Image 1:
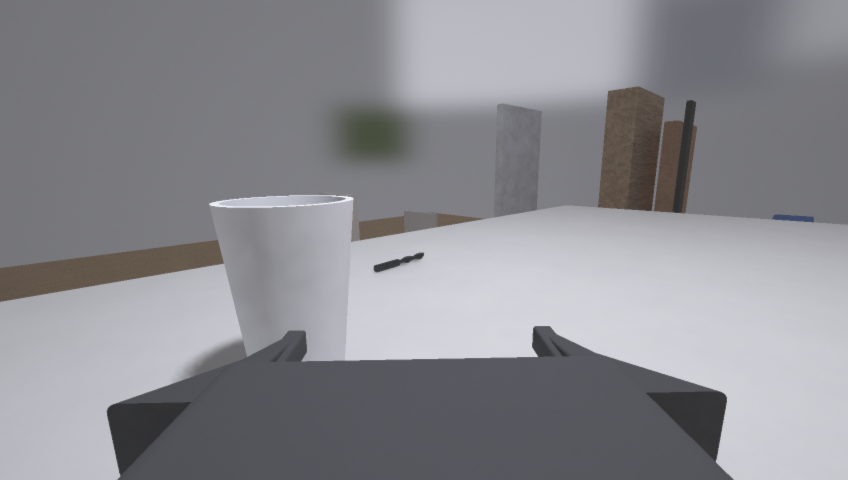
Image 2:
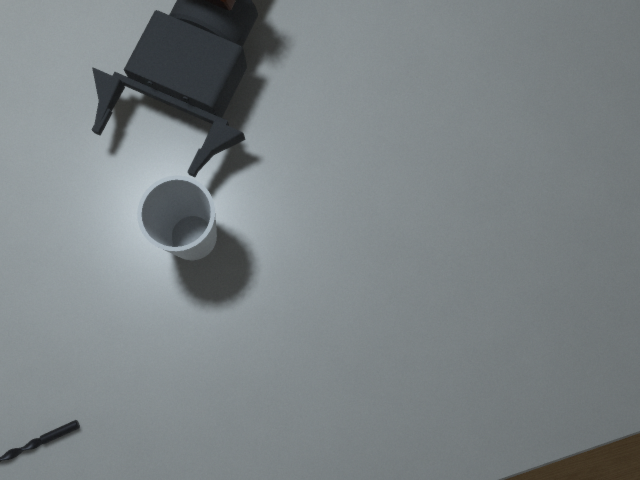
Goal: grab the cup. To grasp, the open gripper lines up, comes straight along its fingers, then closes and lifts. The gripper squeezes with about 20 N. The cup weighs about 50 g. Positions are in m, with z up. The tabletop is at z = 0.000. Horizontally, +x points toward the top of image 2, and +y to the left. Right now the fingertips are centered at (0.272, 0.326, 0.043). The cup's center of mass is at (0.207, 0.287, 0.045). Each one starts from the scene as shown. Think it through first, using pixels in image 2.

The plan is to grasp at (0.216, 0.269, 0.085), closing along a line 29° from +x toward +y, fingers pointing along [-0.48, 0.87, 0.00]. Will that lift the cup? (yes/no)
Open fingertips: (176, 159) and (225, 249)
Their height above the table: 0.085 m
Way in: clear.
The fingers overlap it by 0.010 m from their tips.
They meet a corner or a slope.
That's too steep for friction to hold.
Answer: no

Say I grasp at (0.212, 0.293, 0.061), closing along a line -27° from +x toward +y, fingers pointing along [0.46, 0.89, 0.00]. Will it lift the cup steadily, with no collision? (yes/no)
Open fingertips: (150, 260) and (200, 171)
Their height above the table: 0.061 m
Way in: clear.
The fingers overlap it by 0.036 m from their tips.
Width at the pads: 0.055 m
Once gripped, the pads press on it about 5° from head-on.
Weight: about 50 g
Center of mass: (185, 225)
The pads can hold that.
Answer: yes

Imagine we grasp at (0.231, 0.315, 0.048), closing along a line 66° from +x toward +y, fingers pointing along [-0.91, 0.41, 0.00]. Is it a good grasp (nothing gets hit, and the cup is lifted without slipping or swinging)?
Open fingertips: (107, 177) and (197, 217)
Their height above the table: 0.048 m
Way in: a finger hits the cup at (205, 201).
Answer: No.

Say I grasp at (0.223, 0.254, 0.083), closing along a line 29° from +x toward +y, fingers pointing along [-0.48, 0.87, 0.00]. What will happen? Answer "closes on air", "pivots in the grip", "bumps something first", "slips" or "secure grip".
Open fingertips: (194, 152) and (243, 241)
Their height above the table: 0.083 m
Way in: clear.
Between the pads: nothing. They close 0.006 m short of it.
Answer: closes on air

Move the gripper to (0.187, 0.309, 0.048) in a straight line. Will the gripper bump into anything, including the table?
Path of the gripper's tip: (143, 153) to (158, 248)
Height above the table: 0.043 m to 0.048 m
After 0.021 m, a finger hits the cup at (195, 196).
Answer: Yes
